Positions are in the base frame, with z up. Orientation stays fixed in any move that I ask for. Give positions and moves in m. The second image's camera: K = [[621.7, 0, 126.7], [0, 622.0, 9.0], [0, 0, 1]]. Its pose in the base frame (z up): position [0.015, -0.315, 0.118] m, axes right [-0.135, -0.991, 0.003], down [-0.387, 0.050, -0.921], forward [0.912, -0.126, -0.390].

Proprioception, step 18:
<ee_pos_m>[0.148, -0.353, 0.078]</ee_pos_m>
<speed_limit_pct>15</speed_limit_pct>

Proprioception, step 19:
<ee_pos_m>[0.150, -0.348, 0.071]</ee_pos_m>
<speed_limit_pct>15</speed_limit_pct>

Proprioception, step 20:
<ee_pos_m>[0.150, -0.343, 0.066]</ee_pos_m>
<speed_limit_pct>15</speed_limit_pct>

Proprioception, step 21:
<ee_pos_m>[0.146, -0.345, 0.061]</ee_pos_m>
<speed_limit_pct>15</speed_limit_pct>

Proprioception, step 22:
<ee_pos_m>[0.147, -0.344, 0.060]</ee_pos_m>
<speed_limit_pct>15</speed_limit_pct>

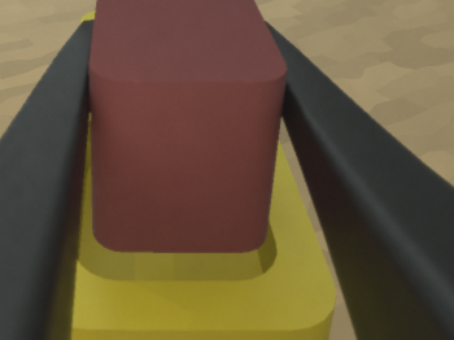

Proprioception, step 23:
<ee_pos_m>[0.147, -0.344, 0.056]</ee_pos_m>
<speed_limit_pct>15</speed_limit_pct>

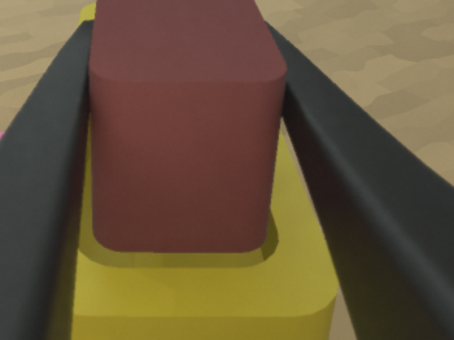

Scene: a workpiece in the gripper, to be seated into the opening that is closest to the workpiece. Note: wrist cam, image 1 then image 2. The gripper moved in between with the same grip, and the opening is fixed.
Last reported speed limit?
15%
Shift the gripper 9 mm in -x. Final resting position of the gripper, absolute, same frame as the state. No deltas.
[0.138, -0.344, 0.056]
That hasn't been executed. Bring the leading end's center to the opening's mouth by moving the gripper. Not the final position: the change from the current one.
[0.002, 0.000, -0.002]
